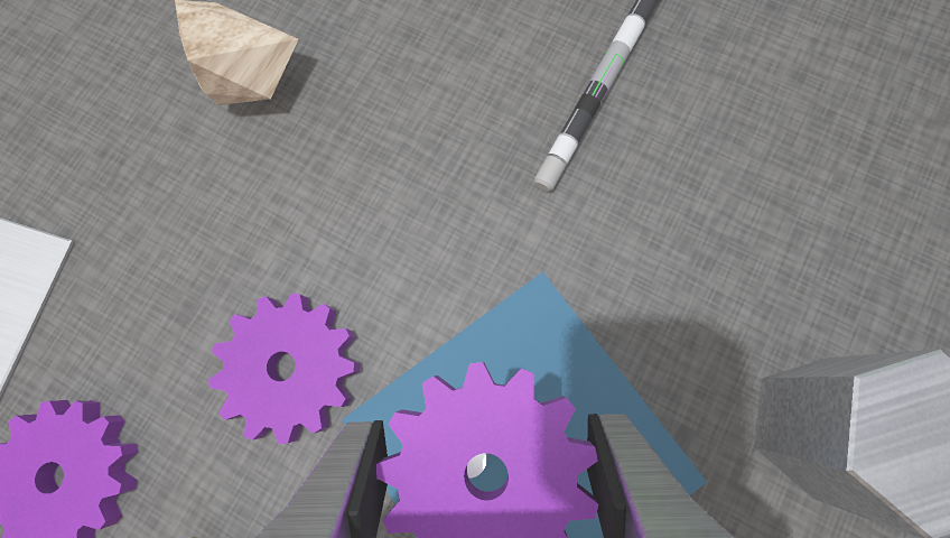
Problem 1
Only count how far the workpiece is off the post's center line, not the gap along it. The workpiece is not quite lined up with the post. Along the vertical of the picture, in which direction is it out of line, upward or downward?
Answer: Downward
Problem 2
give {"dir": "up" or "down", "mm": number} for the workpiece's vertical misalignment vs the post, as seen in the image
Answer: {"dir": "down", "mm": 0.8}
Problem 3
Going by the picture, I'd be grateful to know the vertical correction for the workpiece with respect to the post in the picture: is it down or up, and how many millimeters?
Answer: Up, 0.8 mm
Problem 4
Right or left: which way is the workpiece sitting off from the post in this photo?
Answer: right
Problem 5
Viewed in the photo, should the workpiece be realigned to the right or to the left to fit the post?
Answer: Left
